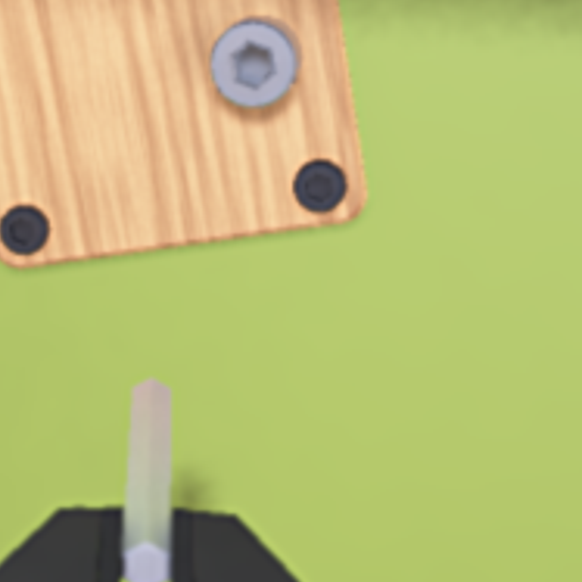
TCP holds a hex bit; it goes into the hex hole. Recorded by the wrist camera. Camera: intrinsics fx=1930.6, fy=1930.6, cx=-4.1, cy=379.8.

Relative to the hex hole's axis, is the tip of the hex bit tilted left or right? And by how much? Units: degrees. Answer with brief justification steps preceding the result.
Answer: Tip at x=151, y=397
30 mm back along its center line: x=147, y=506
If it were straight, that would be at x=90, y=489
The difference has a component of 56.8 px right
At about 10.46 px/mm, that's 56.8 / 10.46 = 5.4 mm
Its back end leans asin(5.4 / 30) = 10° that way, so its tip points left
Final answer: left, 10°
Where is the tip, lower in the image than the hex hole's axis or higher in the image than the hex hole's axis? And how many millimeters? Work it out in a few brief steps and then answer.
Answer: Tip at x=151, y=397, hex hole at x=252, y=64
Gap along the axis ≈ 41.6 mm
Pushed straight in, it lands at x=213, y=303
Its miss has a component of 240.6 px down in the image
Scale that way ≈ 7.84 px/mm
Offset = 240.6 / 7.84 = 30.7 mm
Final answer: lower, 30.7 mm
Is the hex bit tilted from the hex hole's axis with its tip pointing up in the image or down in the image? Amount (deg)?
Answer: up, 3°
